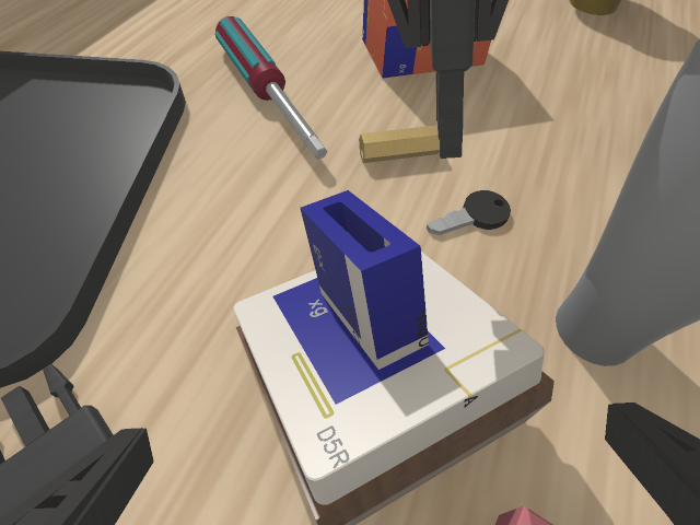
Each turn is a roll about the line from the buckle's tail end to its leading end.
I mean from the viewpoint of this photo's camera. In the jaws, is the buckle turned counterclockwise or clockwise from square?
counterclockwise

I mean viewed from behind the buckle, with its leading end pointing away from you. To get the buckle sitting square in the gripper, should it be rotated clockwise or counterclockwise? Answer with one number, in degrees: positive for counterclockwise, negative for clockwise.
-4
